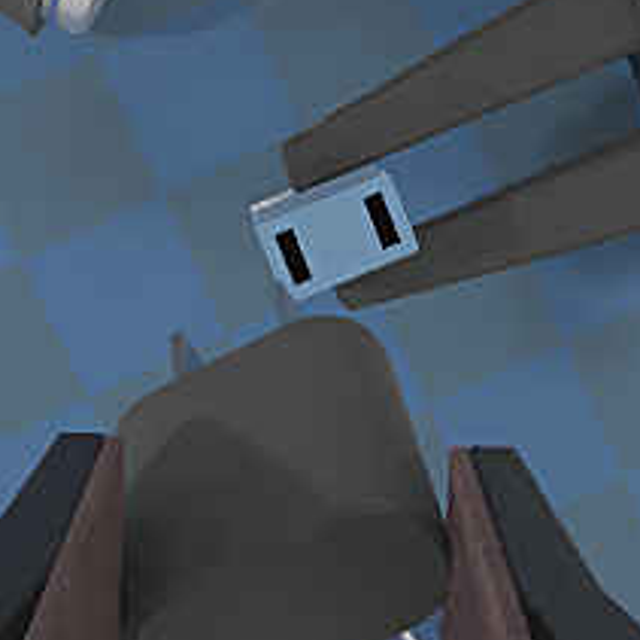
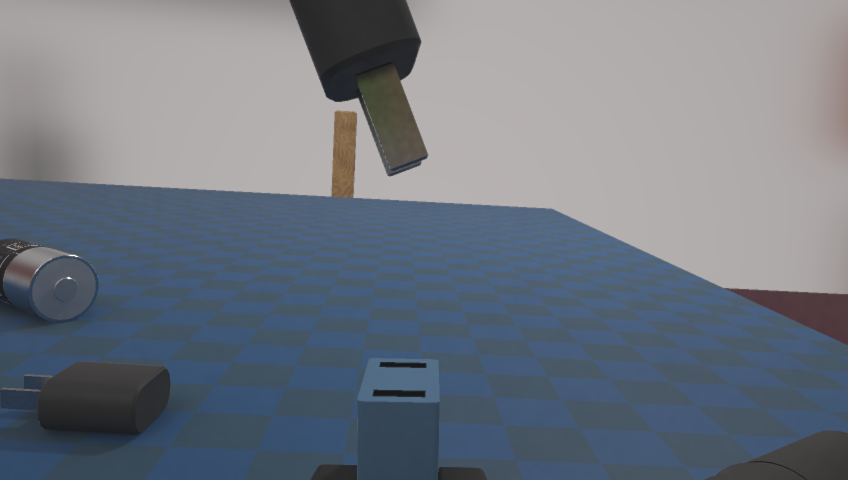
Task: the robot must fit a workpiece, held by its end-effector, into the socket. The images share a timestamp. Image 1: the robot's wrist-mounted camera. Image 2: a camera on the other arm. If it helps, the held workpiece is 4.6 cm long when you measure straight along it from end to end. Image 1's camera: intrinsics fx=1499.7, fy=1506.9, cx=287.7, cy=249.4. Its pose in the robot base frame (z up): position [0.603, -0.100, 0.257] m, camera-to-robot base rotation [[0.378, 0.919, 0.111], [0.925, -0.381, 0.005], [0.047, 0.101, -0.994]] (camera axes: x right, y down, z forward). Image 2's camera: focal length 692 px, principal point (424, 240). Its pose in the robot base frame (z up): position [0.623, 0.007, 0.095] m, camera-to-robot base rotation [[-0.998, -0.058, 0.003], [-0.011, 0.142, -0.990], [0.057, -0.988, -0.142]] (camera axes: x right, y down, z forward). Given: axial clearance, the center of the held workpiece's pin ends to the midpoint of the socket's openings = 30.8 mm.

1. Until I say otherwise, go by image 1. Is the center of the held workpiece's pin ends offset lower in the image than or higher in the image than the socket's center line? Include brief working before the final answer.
Tip at (238, 326), socket at (337, 238)
Gap along the axis ≈ 30.8 mm
Pushed straight in, it lands at (232, 282)
Its miss has a component of 42.4 px toward the bottom of the picture
Scale that way ≈ 7.49 px/mm
Offset = 42.4 / 7.49 = 5.7 mm
=> Lower
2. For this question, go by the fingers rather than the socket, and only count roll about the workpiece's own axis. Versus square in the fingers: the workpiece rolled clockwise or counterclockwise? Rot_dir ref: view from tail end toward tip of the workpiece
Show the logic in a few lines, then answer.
Across its tip, its midline runs from (183, 354) to (294, 298)
Square in the fingers, that would run from (175, 329) to (301, 323)
So it's rolled about 28° counterclockwise
=> Counterclockwise
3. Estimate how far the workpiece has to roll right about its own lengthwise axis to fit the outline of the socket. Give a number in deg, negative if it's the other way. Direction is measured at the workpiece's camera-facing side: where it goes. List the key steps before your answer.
Across its tip, its midline runs from (183, 354) to (294, 298)
Matched to the socket, that would run from (179, 348) to (297, 304)
So it's rolled about 7° left
=> +7
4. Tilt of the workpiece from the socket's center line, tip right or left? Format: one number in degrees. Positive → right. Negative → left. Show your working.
Tip at (238, 326)
30 mm back along its center line: (269, 497)
If it were straight, that would be at (246, 388)
The difference has a component of 23.9 px right
At about 10.65 px/mm, that's 23.9 / 10.65 = 2.2 mm
Its tail end leans asin(2.2 / 30) = 4° that way, so its tip points left
=> -4
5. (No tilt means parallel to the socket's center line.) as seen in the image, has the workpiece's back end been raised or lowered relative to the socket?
it's been lowered.
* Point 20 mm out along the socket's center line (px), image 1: (352, 261)
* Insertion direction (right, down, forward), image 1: [-0.06, -0.14, 0.99]
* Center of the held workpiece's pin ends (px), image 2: (407, 168)
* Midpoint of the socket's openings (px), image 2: (401, 378)
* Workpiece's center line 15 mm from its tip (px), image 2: (374, 82)
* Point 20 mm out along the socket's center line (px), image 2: (403, 246)
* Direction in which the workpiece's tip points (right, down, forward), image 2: [0.35, 0.93, 0.05]
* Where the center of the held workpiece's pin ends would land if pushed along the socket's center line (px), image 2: (405, 348)
